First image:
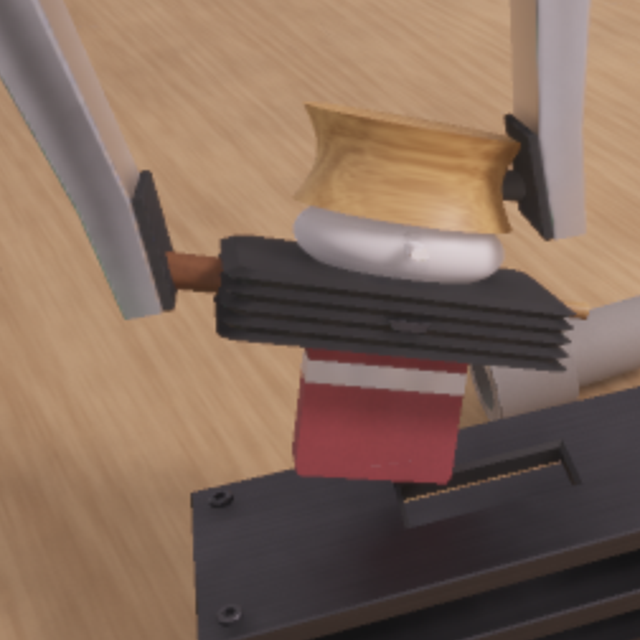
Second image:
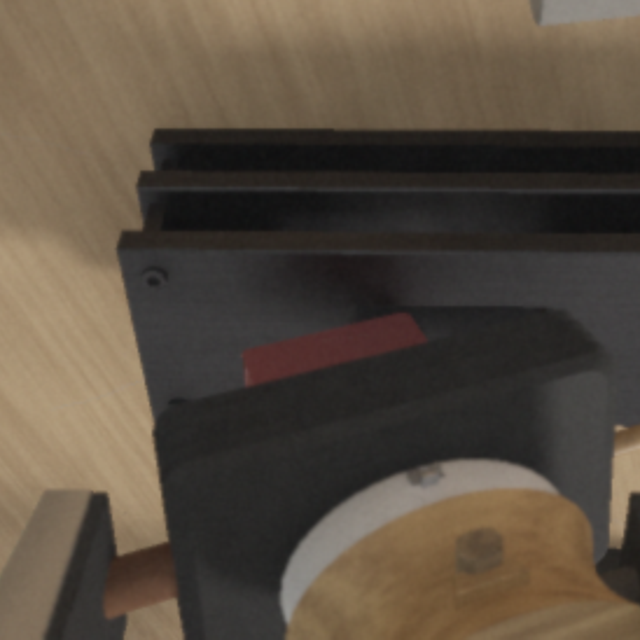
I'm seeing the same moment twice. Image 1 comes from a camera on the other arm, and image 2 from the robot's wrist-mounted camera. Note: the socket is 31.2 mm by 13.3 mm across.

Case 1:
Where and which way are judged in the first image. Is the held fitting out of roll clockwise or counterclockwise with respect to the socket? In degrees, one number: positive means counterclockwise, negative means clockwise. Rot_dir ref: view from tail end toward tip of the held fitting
0
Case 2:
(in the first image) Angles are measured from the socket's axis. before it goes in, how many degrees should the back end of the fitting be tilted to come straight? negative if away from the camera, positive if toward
+17°
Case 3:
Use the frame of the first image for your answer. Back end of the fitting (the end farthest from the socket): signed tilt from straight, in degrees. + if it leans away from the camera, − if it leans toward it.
17°
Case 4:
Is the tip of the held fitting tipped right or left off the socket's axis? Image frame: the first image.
Left
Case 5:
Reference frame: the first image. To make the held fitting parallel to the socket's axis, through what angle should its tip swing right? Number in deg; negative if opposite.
19
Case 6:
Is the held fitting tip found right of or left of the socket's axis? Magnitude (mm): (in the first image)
20.1 mm left
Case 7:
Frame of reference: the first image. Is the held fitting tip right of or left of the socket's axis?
Left
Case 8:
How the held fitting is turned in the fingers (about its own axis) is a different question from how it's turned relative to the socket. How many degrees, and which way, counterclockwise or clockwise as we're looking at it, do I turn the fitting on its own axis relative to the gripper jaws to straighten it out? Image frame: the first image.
3 degrees clockwise
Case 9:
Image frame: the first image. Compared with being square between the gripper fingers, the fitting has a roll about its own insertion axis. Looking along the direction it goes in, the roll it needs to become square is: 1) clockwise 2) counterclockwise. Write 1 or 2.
1
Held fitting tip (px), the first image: (370, 471)
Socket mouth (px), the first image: (487, 482)
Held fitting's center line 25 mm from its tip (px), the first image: (388, 340)
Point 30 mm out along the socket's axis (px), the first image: (462, 348)
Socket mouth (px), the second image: (449, 337)
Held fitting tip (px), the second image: (327, 354)
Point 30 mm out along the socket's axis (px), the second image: (462, 507)
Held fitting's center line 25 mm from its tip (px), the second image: (380, 458)
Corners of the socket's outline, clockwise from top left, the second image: (355, 309), (547, 310), (539, 363), (356, 362)
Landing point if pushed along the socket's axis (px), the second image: (329, 322)
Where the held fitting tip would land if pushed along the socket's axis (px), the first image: (377, 498)
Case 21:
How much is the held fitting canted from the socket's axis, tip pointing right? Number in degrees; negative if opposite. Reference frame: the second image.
-20
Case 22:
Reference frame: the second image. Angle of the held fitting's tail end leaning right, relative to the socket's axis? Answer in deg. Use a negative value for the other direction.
20
